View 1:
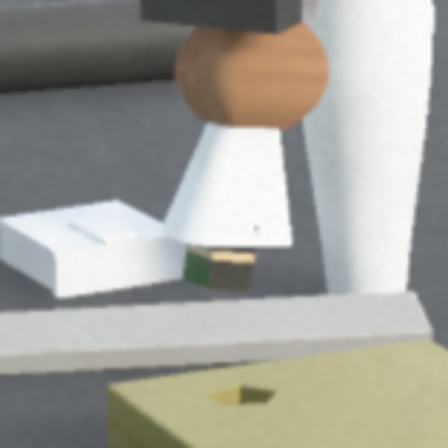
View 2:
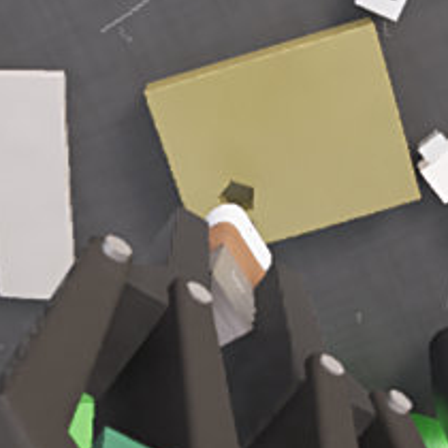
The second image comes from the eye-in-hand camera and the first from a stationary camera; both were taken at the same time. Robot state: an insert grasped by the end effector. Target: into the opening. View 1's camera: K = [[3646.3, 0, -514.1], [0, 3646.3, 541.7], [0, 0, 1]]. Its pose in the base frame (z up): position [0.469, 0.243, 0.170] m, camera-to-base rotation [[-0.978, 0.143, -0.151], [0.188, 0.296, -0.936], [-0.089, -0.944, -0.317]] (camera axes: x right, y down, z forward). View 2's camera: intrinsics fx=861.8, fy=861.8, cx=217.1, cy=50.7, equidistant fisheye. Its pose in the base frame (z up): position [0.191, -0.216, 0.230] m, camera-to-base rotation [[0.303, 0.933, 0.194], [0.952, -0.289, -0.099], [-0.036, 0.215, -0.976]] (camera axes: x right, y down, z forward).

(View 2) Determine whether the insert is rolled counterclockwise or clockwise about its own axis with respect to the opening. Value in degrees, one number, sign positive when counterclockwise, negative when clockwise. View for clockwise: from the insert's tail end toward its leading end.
15

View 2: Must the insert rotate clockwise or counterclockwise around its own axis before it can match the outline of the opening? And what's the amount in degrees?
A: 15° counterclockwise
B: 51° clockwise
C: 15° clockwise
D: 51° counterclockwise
C

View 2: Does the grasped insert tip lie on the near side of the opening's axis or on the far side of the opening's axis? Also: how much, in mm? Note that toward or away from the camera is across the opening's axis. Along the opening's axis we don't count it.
far side, 3 mm

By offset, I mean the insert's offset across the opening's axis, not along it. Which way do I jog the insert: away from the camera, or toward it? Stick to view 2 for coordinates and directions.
toward

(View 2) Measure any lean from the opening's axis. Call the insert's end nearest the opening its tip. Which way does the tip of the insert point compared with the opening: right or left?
Right

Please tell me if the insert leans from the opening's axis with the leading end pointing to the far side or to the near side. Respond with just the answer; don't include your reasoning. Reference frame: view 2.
far side

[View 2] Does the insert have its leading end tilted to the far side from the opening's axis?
yes
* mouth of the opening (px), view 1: (241, 395)
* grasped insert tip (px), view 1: (218, 284)
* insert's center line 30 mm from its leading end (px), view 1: (250, 80)
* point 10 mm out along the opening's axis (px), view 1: (240, 330)
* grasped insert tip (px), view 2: (240, 235)
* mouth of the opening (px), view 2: (237, 198)
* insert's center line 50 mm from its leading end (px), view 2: (220, 295)
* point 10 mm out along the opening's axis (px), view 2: (236, 213)
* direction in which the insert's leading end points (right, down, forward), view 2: [0.11, -0.03, 0.99]
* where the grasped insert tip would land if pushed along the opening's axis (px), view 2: (240, 209)
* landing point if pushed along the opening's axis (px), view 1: (221, 398)

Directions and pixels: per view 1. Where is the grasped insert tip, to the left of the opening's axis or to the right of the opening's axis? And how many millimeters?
left, 3 mm

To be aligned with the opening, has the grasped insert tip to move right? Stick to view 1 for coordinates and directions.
yes
